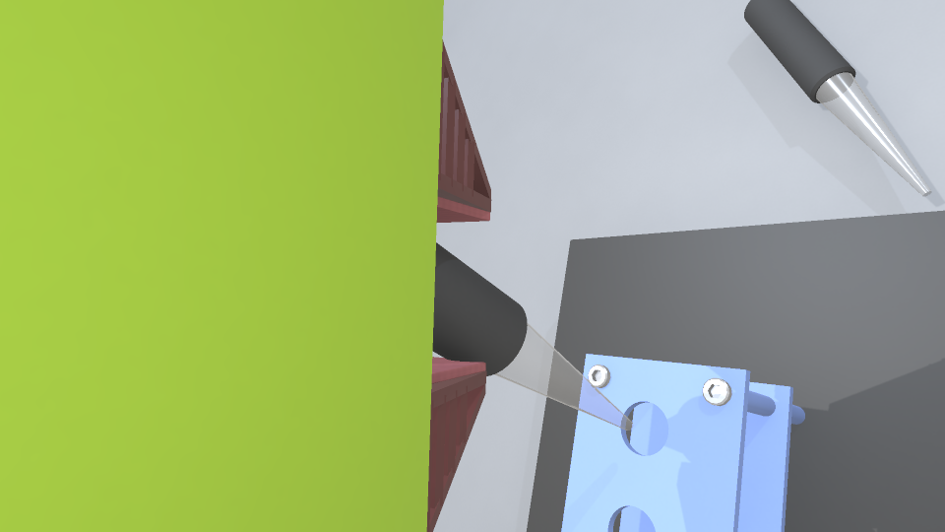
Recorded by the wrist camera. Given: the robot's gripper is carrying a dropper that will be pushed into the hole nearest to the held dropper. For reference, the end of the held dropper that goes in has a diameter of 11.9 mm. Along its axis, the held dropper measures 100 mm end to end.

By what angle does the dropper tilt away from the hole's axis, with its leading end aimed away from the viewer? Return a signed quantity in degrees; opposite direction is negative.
1
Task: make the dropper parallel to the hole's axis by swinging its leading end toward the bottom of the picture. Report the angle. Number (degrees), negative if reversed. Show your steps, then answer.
Leading end at (628, 425)
50 mm back along its center line: (492, 336)
If it were straight, that would be at (473, 399)
The difference has a component of 65.1 px toward the top of the picture
At about 5.81 px/mm, that's 65.1 / 5.81 = 11.2 mm
Its tail end leans asin(11.2 / 50) = 13° that way, so its leading end points toward the bottom of the picture
=> -13
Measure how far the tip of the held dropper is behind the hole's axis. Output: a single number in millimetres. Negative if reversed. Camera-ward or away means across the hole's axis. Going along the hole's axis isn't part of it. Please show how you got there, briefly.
Leading end at (628, 425), hole at (643, 428)
Gap along the axis ≈ 6.8 mm
Pushed straight in, it lands at (643, 428)
Its miss has a component of 0.1 px away from the viewer
Scale that way ≈ 3.87 px/mm
Offset = 0.1 / 3.87 = 0.0 mm
=> 0.0
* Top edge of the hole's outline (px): (646, 401)
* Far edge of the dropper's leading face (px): (623, 424)
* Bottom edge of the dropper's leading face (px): (627, 430)
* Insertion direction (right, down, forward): [0.71, 0.27, 0.65]
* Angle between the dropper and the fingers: 31°
